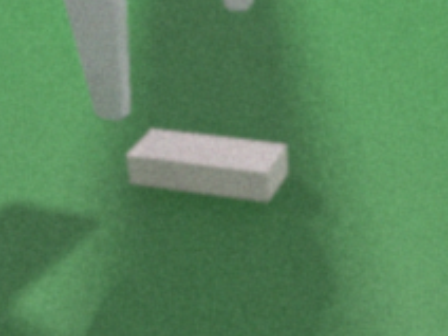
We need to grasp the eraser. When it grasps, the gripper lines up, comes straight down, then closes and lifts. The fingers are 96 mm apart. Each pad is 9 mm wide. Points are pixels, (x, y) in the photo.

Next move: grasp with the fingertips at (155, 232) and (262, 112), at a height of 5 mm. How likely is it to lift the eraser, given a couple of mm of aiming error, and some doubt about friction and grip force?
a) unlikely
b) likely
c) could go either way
b
